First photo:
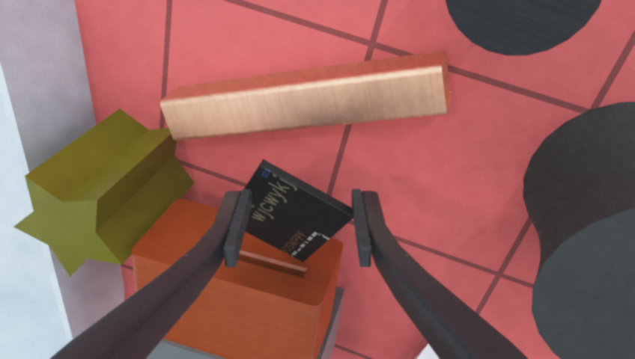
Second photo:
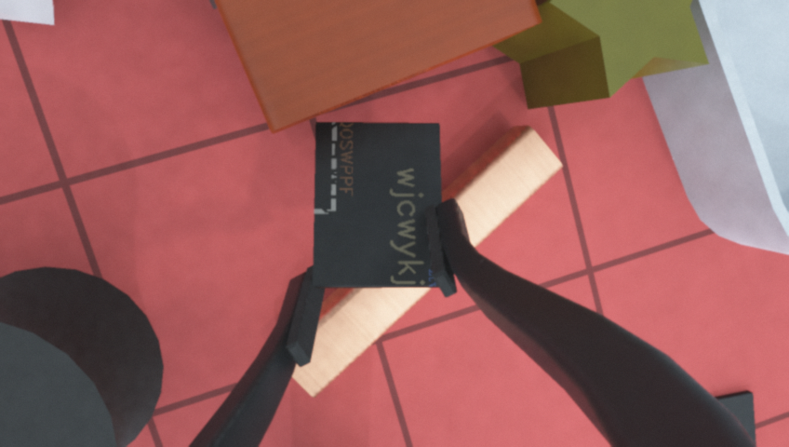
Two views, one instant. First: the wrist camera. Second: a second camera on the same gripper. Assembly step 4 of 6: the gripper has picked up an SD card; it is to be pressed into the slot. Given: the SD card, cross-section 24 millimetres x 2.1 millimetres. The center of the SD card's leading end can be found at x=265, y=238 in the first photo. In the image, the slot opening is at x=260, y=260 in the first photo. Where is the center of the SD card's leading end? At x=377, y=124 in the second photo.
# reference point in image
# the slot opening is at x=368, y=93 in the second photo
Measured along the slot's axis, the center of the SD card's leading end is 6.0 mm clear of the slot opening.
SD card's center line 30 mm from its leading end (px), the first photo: x=305, y=191
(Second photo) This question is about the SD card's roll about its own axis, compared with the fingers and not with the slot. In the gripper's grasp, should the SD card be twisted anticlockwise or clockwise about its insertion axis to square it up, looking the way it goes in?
Anticlockwise
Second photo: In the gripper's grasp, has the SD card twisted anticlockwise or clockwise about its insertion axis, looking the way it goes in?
Clockwise
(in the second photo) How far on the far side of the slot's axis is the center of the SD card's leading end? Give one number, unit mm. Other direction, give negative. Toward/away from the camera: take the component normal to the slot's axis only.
+2.3
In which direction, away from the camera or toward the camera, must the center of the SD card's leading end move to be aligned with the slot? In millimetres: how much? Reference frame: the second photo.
Toward, 2.3 mm
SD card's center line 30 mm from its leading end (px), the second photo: x=378, y=276
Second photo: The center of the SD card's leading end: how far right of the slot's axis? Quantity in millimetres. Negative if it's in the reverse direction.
-0.6
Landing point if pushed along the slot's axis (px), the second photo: x=366, y=94
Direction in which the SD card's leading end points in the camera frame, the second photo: [-0.01, -0.97, 0.24]
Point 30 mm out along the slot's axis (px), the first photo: x=266, y=167
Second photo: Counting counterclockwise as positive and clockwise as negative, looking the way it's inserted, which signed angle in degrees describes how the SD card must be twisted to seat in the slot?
-2.3°
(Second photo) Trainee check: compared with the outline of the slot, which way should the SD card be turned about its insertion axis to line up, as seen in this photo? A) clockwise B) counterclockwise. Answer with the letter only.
A
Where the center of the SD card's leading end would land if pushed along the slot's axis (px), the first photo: x=264, y=255
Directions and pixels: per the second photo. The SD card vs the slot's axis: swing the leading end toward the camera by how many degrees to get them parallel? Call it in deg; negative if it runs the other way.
+24.9
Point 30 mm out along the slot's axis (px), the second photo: x=426, y=237
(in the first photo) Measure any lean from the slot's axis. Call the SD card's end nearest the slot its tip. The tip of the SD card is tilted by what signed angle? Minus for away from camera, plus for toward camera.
-27.7°
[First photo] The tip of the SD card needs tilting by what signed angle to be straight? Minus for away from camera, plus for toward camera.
+27.7°
